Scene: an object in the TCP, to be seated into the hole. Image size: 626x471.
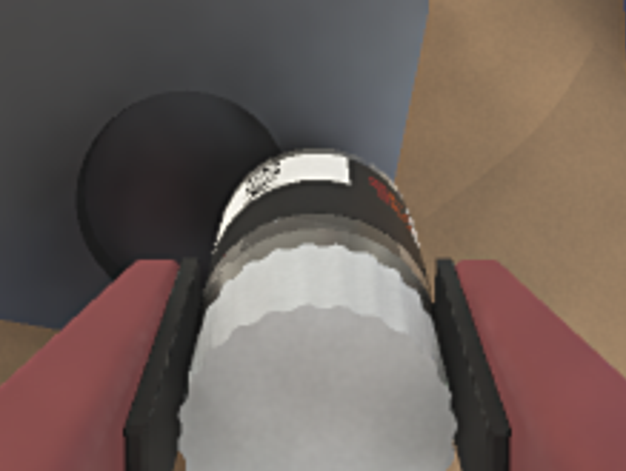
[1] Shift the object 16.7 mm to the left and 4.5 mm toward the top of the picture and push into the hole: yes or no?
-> No. Swing the object's tail end 4.6° to the right and 10.7° toward the top of the picture, pivoting on its leading end. Then make that move, and push it straight in.

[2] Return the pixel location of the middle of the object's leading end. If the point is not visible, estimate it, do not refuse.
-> (317, 234)

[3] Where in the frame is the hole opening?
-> (184, 197)

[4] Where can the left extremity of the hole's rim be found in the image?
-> (75, 198)

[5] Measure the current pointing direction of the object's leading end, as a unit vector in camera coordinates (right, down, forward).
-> [0.00, -0.15, 0.99]

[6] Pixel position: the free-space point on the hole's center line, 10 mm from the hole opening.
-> (178, 211)

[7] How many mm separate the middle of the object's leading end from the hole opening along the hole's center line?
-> Can't tell exactly when looking along the axis: roughly 0 to 11 mm. A side view would settle it.

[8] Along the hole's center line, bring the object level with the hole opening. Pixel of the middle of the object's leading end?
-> (315, 230)
